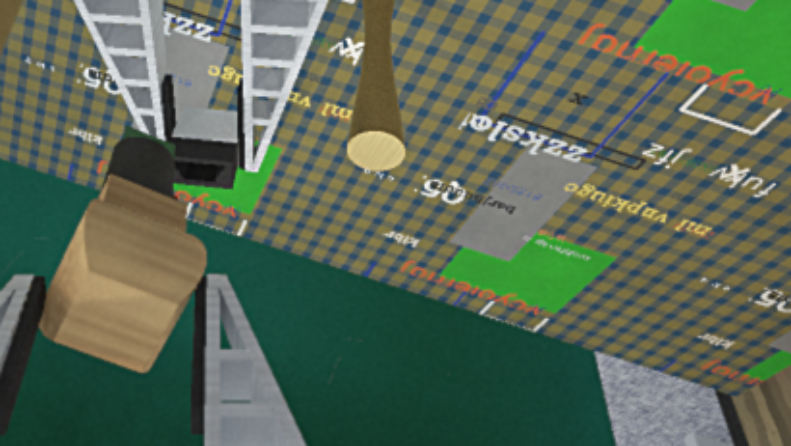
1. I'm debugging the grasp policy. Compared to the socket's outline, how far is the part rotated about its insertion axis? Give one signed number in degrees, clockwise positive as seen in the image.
25°
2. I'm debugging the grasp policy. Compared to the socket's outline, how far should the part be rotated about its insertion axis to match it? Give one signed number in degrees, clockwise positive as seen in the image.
-25°
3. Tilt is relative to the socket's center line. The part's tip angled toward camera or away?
away
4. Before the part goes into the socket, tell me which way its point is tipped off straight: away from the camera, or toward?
Away
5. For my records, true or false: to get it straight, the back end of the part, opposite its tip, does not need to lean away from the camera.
False
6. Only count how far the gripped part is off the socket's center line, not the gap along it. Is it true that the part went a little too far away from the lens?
No
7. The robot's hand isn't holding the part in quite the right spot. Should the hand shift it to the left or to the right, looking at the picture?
It should shift it to the right.
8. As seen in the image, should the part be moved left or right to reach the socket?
Right
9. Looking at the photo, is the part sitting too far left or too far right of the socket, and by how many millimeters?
Too far left, 17 mm
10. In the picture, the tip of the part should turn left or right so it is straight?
right
